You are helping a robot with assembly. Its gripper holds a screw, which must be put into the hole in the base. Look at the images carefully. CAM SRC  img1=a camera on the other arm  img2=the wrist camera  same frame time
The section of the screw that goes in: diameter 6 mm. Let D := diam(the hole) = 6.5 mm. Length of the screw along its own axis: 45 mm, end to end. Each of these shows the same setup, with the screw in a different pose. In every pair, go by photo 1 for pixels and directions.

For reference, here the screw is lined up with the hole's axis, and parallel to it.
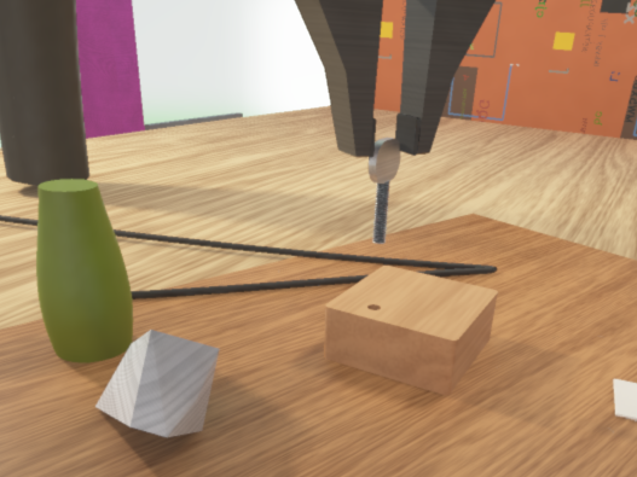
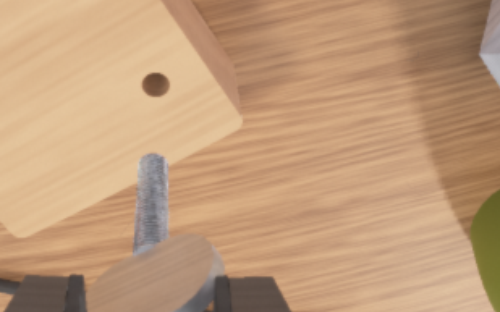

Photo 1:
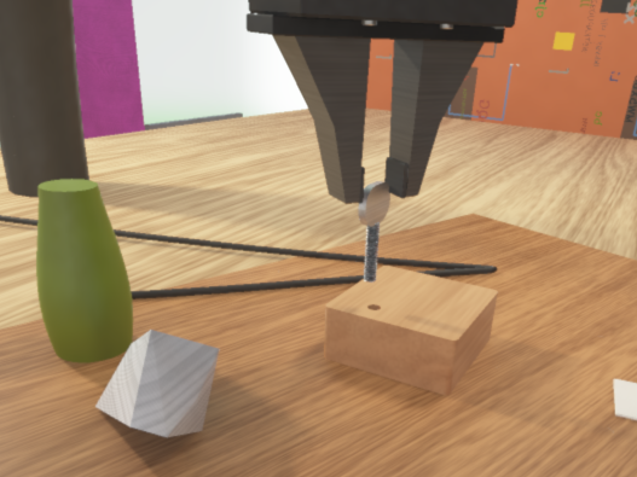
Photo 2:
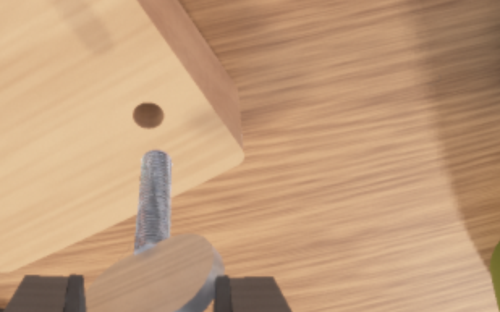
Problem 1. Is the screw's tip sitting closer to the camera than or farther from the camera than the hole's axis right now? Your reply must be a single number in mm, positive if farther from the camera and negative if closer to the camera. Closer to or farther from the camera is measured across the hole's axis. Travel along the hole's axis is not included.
0.5
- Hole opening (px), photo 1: (374, 307)
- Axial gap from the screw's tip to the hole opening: 13.4 mm

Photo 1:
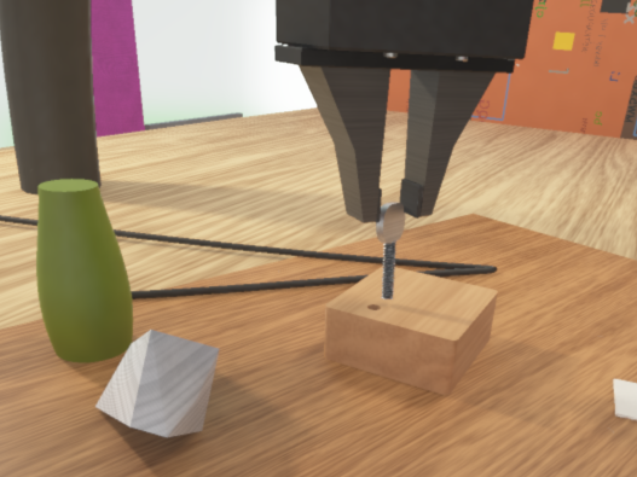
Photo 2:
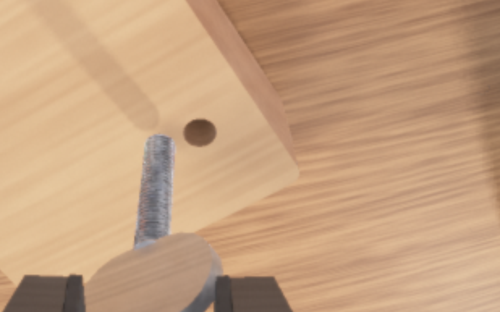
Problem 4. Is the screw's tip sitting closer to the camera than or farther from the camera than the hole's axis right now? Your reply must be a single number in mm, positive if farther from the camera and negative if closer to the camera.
4.8
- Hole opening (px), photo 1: (374, 307)
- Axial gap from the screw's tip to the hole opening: 3.2 mm

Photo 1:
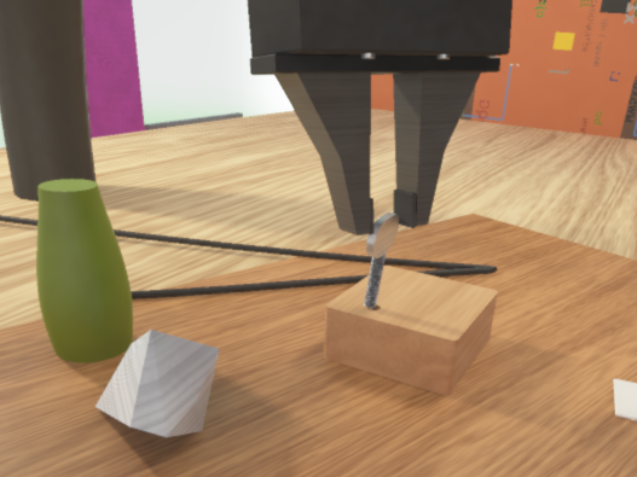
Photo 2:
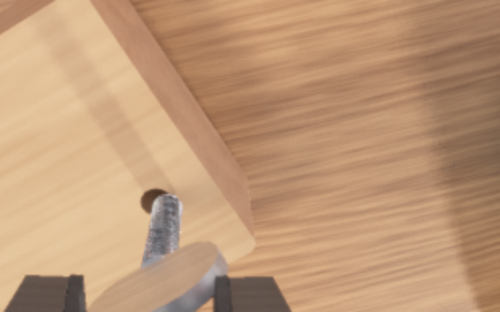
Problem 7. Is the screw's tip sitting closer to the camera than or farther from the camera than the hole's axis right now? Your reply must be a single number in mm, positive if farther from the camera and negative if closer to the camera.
-1.1
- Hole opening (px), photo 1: (374, 307)
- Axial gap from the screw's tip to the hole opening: 1.3 mm

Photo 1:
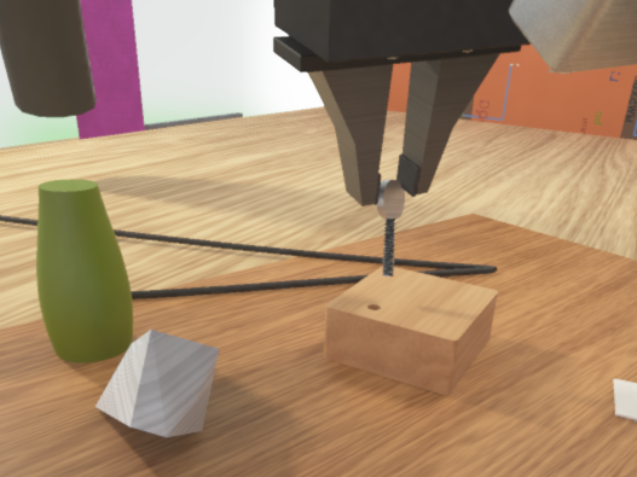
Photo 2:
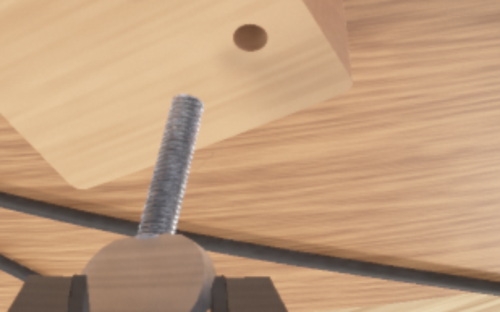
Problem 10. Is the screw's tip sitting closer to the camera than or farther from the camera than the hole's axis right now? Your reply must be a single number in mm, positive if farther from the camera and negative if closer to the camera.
10.6
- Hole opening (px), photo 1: (374, 307)
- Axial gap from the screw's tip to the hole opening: 12.2 mm
